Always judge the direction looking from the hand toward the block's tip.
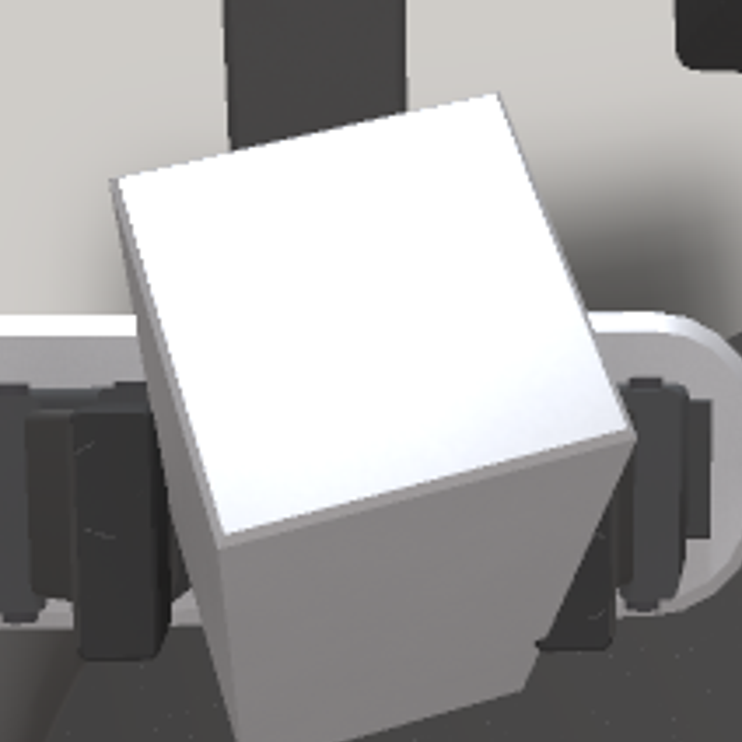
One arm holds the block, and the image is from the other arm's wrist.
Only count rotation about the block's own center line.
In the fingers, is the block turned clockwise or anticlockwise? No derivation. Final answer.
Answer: Clockwise
